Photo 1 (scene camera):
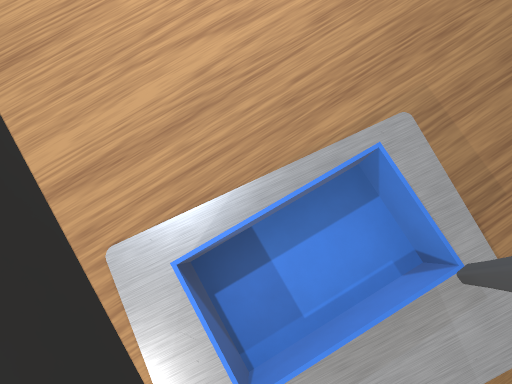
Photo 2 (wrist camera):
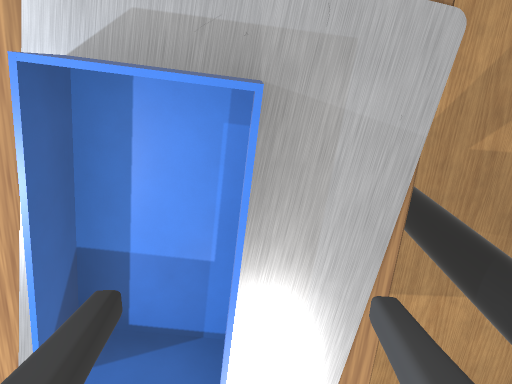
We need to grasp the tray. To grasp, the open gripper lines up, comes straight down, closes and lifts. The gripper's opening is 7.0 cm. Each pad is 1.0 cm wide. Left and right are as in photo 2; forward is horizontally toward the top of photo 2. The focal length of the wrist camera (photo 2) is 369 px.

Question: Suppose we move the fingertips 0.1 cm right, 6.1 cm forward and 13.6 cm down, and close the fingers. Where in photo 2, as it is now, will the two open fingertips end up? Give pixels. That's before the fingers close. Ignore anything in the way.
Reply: (191, 69) and (312, 73)

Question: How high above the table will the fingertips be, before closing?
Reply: 3.0 cm

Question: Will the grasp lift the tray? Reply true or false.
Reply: false
